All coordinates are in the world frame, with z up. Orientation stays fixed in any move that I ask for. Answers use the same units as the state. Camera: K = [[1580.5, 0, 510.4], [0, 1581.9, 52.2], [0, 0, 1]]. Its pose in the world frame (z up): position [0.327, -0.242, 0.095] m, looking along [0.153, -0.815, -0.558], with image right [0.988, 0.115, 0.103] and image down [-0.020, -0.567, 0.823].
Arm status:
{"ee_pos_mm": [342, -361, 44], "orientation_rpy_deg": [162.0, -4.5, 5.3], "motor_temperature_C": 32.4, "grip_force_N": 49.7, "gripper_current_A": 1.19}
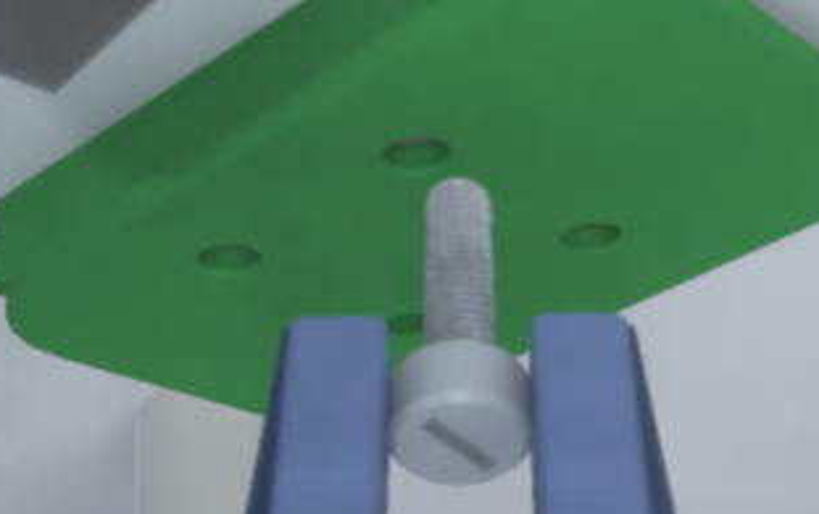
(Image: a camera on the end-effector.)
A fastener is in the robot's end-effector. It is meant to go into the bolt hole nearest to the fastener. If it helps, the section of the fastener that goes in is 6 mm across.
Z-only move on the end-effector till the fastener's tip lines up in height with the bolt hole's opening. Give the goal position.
[342, -361, 35]
